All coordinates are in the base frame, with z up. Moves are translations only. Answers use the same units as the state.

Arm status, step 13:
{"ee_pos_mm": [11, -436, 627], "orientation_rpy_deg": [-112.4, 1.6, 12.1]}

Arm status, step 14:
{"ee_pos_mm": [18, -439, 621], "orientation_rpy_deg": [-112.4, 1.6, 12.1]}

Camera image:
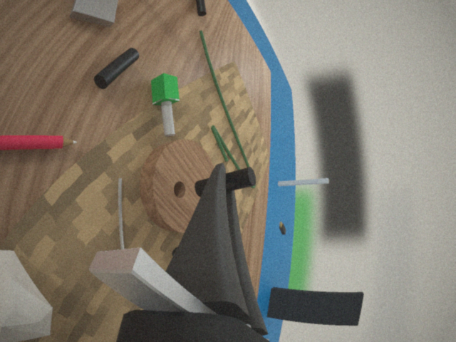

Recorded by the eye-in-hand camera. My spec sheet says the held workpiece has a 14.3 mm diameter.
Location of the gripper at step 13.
[11, -436, 627]
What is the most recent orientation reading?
[-112.4, 1.6, 12.1]
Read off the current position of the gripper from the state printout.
[18, -439, 621]
